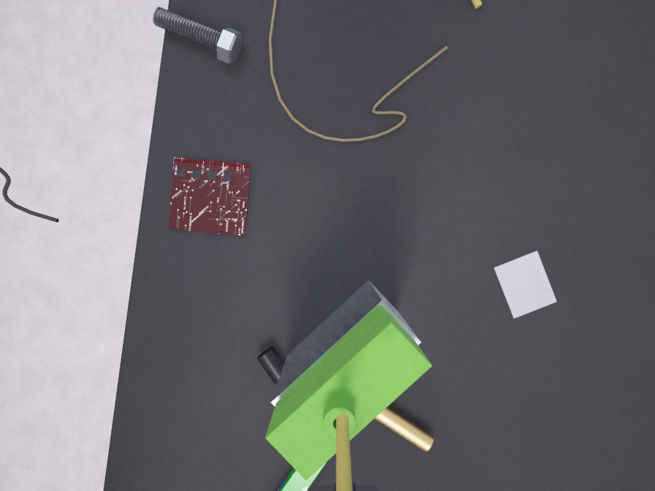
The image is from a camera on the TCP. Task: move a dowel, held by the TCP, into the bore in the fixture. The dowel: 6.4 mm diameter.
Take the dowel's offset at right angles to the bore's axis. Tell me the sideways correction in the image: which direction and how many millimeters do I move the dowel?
Left, 1.6 mm

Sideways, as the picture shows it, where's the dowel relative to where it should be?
Too far right

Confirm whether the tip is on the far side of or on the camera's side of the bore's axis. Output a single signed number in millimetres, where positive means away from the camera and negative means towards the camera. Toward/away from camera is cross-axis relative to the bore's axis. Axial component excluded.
-5.9

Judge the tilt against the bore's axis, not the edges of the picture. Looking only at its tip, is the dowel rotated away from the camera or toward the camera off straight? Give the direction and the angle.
Toward the camera, 6°

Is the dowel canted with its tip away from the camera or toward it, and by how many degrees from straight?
Tip toward the camera, 6°
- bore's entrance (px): (339, 423)
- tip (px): (342, 419)
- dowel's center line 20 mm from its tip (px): (342, 442)
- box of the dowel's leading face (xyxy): [336, 413, 348, 425]
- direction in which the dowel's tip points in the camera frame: [0.02, -0.16, 0.99]
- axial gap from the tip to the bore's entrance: 7.8 mm
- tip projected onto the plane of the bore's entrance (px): (341, 412)
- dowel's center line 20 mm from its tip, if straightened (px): (343, 438)
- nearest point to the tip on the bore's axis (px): (339, 430)
